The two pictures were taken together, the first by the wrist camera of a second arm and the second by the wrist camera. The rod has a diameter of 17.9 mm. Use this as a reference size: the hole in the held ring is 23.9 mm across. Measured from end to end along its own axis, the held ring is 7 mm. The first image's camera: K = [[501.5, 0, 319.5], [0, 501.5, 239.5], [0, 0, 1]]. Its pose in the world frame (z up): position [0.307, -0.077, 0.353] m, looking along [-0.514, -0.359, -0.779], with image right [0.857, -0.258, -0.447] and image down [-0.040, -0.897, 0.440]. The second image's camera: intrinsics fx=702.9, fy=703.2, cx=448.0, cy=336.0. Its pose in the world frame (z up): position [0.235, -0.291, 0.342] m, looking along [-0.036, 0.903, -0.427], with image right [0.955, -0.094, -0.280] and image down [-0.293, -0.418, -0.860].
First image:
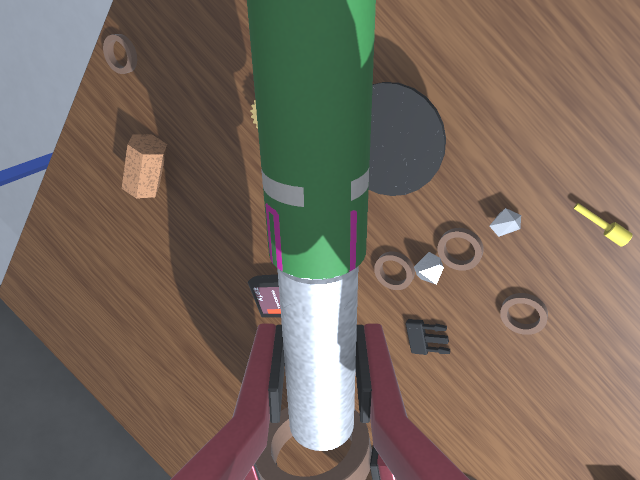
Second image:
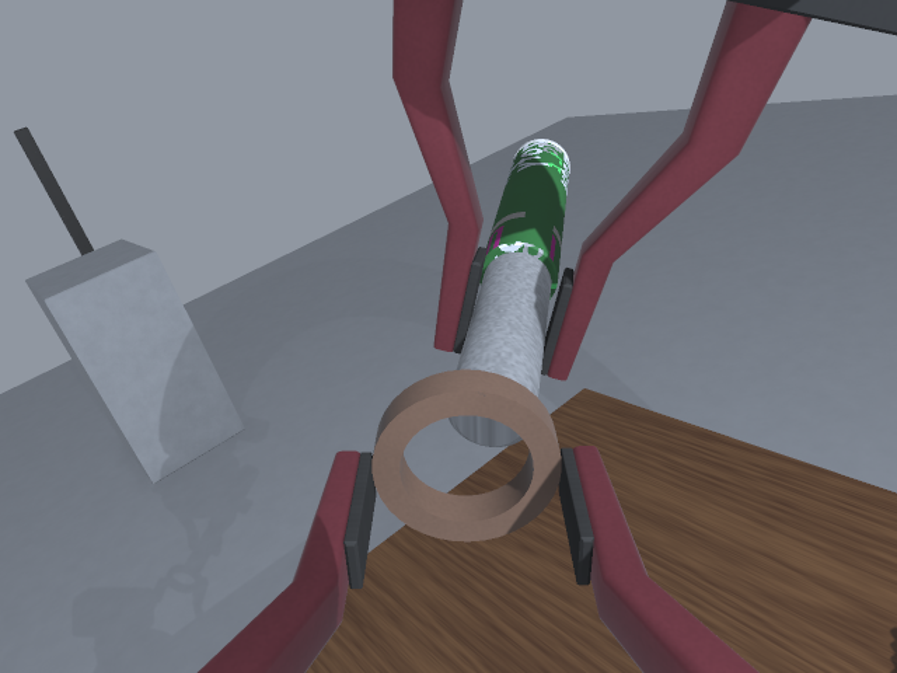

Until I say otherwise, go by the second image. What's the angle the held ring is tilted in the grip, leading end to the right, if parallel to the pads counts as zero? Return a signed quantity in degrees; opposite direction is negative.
0
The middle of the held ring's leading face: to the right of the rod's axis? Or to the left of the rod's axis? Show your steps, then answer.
Leading end at (466, 446), rod at (489, 419)
Gap along the axis ≈ 7.8 mm
Pushed straight on, it lands at (472, 419)
Its miss has a component of 16.5 px to the left
Scale that way ≈ 5.11 px/mm
Offset = 16.5 / 5.11 = 3.2 mm
=> left
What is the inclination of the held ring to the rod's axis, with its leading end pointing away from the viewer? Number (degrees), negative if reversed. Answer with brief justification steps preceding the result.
Leading end at (466, 446)
10 mm back along its center line: (466, 480)
If it were straight, that would be at (457, 483)
The difference has a component of 4.3 px toward the viewer
At about 4.1 px/mm, that's 4.3 / 4.1 = 1.0 mm
Its rear end leans asin(1.0 / 10) = 6° that way, so its leading end points away from the viewer
=> 6
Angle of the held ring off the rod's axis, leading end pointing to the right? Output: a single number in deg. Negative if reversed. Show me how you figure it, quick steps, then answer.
Leading end at (466, 446)
10 mm back along its center line: (466, 480)
If it were straight, that would be at (457, 483)
The difference has a component of 8.9 px to the right
At about 5.71 px/mm, that's 8.9 / 5.71 = 1.6 mm
Its rear end leans asin(1.6 / 10) = 9° that way, so its leading end points to the left
=> -9
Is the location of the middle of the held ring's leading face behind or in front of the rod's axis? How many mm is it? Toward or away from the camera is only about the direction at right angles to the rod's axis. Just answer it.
1.1 mm behind
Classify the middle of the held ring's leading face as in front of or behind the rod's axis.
behind
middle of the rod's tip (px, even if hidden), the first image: (321, 426)
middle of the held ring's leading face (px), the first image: (311, 440)
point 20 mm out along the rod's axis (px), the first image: (322, 469)
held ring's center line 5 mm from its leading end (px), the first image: (314, 452)
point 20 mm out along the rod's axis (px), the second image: (474, 492)
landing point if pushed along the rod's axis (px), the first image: (310, 423)
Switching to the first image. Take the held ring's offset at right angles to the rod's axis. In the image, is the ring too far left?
Yes
